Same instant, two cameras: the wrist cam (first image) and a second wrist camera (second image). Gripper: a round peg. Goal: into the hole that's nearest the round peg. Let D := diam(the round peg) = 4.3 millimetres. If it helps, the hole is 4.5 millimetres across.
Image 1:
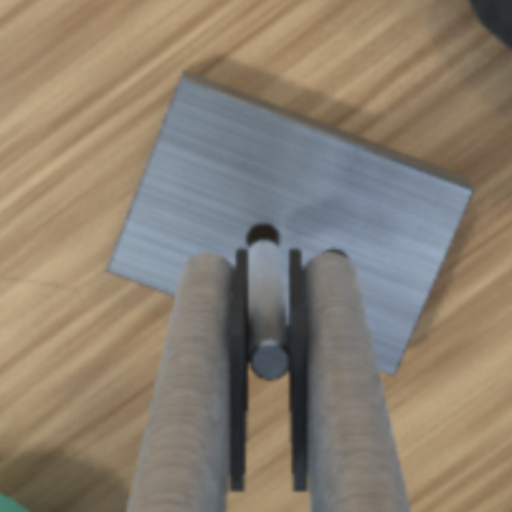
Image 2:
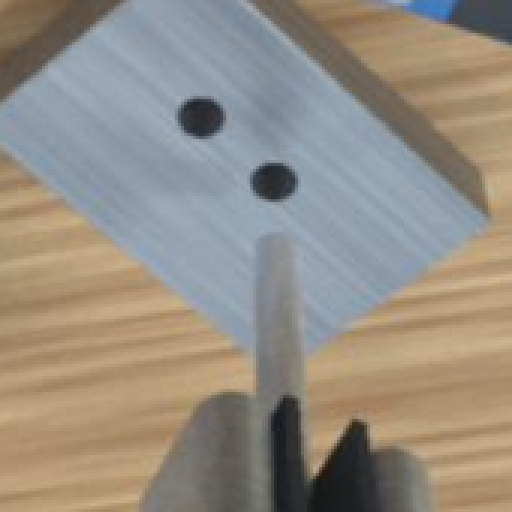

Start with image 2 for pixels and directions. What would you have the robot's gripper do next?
It's lined up and straight, so push it straight in.
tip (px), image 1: (263, 255)
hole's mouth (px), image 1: (263, 239)
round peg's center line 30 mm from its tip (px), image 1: (269, 339)
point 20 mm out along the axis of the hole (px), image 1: (266, 285)
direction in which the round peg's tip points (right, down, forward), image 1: [-0.02, -0.17, 0.99]
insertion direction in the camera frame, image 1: [-0.02, -0.17, 0.99]
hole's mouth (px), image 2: (273, 181)
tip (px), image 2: (276, 247)
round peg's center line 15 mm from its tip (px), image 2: (280, 389)
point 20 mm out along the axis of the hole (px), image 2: (279, 356)
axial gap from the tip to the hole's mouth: 8.1 mm
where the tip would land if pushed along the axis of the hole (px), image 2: (273, 182)
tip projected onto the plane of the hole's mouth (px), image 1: (262, 238)
